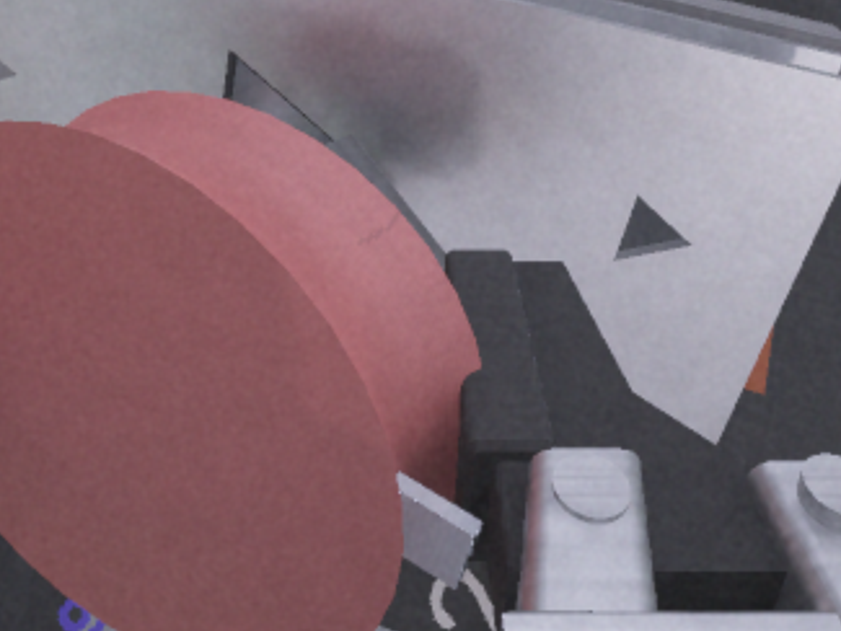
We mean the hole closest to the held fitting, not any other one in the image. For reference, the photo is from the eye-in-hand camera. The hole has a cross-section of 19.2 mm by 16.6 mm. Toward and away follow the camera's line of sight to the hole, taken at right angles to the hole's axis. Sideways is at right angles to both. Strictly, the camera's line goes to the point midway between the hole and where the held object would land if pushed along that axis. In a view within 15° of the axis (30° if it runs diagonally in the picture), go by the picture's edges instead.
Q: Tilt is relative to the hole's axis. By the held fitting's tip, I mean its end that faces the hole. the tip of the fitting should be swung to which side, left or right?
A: left

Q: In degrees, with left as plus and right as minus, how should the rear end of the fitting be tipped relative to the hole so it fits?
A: -20°

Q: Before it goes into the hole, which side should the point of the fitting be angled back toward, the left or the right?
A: It should be angled back toward the left.

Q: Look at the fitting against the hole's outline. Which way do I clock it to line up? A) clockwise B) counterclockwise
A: B

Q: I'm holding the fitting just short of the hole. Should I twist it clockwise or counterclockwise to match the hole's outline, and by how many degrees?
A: Counterclockwise, 2 degrees.

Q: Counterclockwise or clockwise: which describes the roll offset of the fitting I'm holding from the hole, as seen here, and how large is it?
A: Clockwise, 2°.

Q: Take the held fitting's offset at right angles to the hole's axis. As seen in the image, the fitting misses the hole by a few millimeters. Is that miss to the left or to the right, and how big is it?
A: To the right, 16.5 mm

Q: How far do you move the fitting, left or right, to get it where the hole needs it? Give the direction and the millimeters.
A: 16.5 mm left
